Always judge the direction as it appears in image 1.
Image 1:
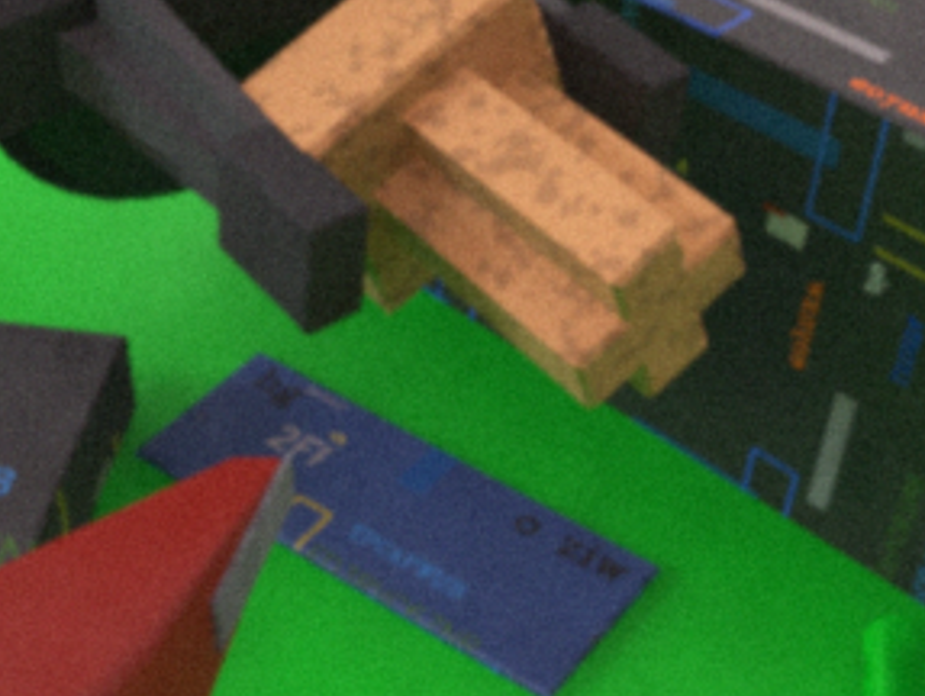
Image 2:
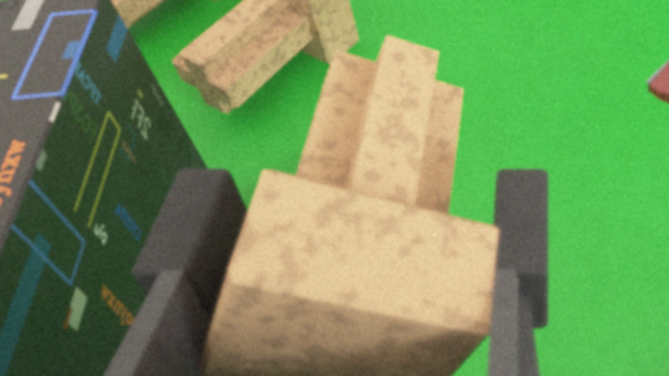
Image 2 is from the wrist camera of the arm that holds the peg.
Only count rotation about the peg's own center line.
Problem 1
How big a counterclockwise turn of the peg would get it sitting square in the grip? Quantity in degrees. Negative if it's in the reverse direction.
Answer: -24.3
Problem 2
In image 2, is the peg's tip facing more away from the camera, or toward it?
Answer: Away
